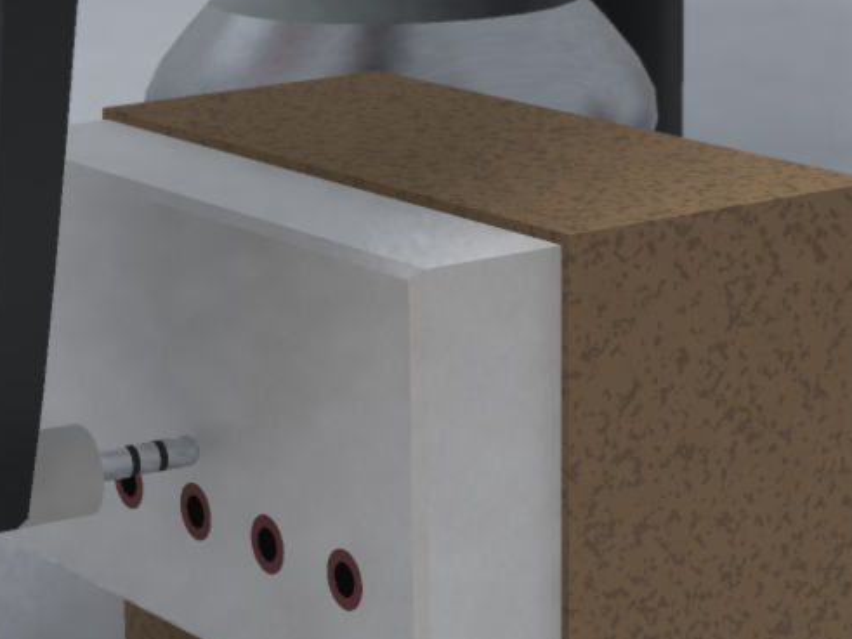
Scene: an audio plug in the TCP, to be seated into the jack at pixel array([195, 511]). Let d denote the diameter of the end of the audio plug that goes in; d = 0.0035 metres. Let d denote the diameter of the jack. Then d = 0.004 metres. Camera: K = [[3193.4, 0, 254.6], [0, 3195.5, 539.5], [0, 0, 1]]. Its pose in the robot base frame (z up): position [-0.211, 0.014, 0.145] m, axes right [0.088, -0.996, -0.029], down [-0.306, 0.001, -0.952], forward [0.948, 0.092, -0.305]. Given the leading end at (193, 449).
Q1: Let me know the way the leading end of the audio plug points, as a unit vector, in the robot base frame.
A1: [0.56, -0.83, 0.00]
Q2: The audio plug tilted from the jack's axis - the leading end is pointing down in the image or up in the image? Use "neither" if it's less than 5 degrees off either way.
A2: neither
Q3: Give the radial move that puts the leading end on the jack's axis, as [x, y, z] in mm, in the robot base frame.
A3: [2.0, 1.5, -8.3]
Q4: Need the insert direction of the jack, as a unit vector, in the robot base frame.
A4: [0.60, -0.80, 0.00]
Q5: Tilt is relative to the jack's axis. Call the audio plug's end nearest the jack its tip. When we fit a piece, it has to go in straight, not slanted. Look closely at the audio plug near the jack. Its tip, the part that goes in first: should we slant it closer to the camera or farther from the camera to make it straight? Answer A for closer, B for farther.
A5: B
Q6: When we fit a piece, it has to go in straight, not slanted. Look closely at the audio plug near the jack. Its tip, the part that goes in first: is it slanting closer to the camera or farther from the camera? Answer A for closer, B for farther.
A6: A
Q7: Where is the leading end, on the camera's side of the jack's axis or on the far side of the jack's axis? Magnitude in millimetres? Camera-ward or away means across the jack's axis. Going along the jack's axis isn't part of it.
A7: 5 mm to the camera's side
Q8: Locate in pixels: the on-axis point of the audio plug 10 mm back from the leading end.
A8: (115, 463)
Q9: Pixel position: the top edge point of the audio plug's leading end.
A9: (191, 438)
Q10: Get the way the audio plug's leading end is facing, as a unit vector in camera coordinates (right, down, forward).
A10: [0.87, -0.17, 0.46]
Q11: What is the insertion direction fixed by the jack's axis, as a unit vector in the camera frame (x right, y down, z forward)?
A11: [0.85, -0.19, 0.50]
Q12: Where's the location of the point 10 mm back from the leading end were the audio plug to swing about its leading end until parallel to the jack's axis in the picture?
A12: (117, 464)
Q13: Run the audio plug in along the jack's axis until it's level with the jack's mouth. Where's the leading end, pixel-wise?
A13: (204, 447)
